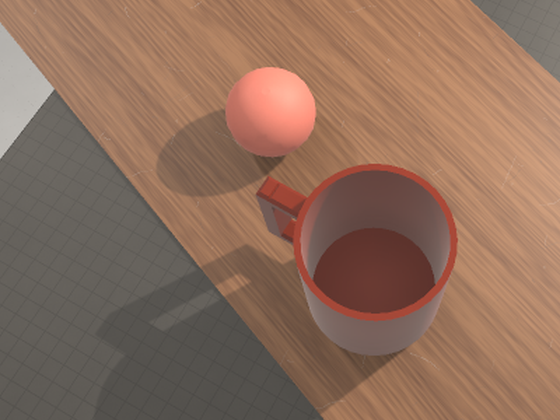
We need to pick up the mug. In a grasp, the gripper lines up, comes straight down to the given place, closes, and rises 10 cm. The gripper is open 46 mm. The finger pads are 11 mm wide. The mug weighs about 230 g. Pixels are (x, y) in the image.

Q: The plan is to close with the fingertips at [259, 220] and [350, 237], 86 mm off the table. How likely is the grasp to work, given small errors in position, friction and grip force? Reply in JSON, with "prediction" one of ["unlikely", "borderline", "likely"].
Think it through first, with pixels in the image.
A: Way in: clear.
The fingers overlap it by 10 mm from their tips.
Width at the pads: 4 mm
Once gripped, the pads press on it head-on.
Weight: about 230 g
Center of mass: [364, 264], 32 mm horizontally from the middle of where it's gripped
The pads can hold that.
Answer: {"prediction": "likely"}
